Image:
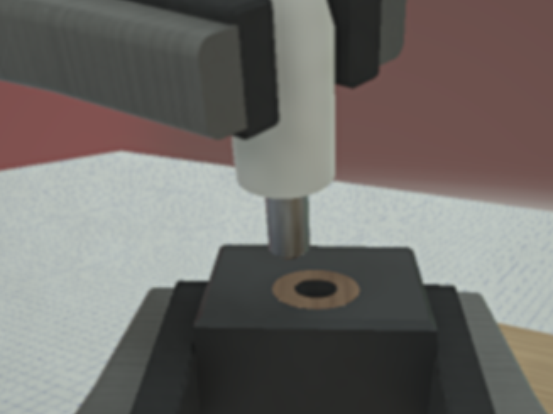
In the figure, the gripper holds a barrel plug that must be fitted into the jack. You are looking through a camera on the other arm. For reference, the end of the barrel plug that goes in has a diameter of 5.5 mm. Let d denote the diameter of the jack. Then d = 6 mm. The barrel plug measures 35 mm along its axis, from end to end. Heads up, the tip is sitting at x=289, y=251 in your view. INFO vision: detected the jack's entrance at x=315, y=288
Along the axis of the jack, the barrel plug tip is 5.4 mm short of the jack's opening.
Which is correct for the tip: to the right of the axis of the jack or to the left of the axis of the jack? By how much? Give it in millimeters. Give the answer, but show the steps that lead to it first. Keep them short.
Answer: Tip at x=289, y=251, jack at x=315, y=288
Gap along the axis ≈ 5.4 mm
Pushed straight in, it lands at x=289, y=288
Its miss has a component of 26.0 px left
Scale that way ≈ 7.38 px/mm
Offset = 26.0 / 7.38 = 3.5 mm
Final answer: 3.5 mm left
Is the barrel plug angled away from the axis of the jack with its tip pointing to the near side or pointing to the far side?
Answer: far side
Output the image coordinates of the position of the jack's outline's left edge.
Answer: x=293, y=288
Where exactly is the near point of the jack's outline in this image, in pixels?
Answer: x=316, y=298
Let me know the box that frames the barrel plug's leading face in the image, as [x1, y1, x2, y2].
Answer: [275, 243, 304, 259]
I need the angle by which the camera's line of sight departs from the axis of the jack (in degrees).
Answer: 64
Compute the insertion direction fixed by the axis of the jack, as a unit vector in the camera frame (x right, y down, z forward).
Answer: [-0.02, 0.87, 0.49]
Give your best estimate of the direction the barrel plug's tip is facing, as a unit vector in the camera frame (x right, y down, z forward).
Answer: [0.01, 0.78, 0.63]
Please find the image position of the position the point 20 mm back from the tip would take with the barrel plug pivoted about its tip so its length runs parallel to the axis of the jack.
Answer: x=288, y=93
